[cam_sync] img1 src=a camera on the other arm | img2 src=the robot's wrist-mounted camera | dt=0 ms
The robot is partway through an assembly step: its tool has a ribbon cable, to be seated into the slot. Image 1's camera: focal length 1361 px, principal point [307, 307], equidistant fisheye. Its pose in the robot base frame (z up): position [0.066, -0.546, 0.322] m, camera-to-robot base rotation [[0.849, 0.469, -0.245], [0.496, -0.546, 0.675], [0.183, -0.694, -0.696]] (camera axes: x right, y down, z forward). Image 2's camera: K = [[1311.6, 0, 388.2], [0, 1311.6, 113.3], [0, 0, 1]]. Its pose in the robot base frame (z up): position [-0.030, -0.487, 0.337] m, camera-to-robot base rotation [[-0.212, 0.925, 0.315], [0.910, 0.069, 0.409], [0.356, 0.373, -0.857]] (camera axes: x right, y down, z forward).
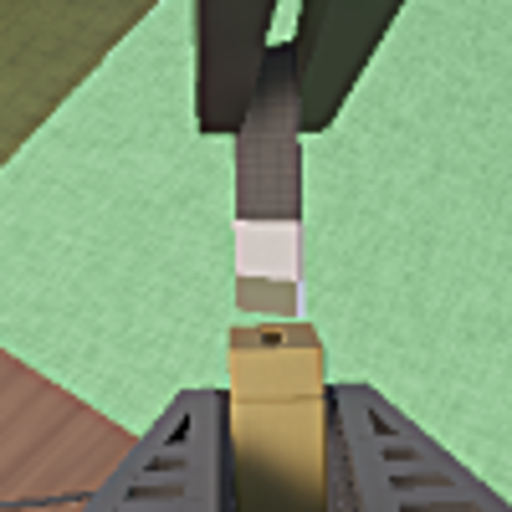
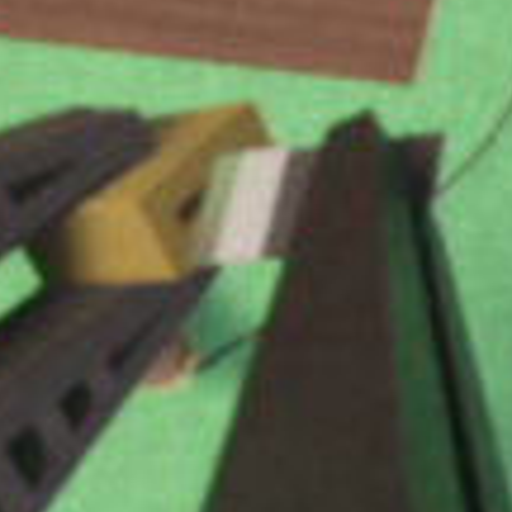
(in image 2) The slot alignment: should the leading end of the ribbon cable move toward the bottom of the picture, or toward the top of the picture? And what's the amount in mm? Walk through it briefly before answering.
Tip at [205, 210], slot at [217, 186]
Gap along the axis ≈ 3.2 mm
Pushed straight in, it lands at [184, 212]
Its miss has a component of 22.7 px toward the bottom of the picture
Scale that way ≈ 9.37 px/mm
Offset = 22.7 / 9.37 = 2.4 mm
So: 2.4 mm up
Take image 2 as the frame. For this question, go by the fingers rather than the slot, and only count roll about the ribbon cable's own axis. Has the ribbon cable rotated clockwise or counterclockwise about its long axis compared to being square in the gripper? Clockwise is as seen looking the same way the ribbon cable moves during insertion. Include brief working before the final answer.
Across its tip, its midline runs from [189, 264] to [220, 158]
Square in the fingers, that would run from [174, 249] to [234, 172]
So it's rolled about 24° counterclockwise
So: counterclockwise
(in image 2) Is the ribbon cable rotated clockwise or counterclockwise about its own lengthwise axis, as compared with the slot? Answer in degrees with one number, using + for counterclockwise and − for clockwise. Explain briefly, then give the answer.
Across its tip, its midline runs from [189, 264] to [220, 158]
Matched to the slot, that would run from [170, 243] to [238, 178]
So it's rolled about 32° counterclockwise
So: +32
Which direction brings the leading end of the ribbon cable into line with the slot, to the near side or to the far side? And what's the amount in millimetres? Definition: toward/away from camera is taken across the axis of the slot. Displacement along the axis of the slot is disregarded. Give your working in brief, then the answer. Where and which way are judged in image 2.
Image 2: tip at [205, 210], slot at [217, 186]
Image 1: tip at [269, 313], slot at [272, 335]
Let g be the gap along the axis, d the offset away from image 2's camera, and s the offset downward in image 2
s ≈ 2.4 mm
In image 2 it looks -1.5 mm out along the axis: 0.69 g + 0.72 d - 0.01 s = -1.5
In image 1 it looks 2.4 mm out along the axis: 0.99 g + 0.12 d - 0.06 s = 2.4
Solving: g = 3.2 mm, d = -5.1 mm
So: 5.1 mm to the far side
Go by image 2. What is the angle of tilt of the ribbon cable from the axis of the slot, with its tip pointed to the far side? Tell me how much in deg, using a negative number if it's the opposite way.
-1
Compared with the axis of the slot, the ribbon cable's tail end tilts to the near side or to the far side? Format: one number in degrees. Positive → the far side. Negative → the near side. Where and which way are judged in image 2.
+1
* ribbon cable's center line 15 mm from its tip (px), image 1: [266, 175]
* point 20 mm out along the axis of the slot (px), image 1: [267, 158]
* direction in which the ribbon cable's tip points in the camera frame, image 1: [0.02, 0.99, 0.11]
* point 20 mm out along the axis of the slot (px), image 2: [358, 171]
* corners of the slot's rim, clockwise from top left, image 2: [176, 211], [247, 146], [255, 161], [185, 228]
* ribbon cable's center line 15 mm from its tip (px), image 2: [314, 200]
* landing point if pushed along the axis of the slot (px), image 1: [270, 342]
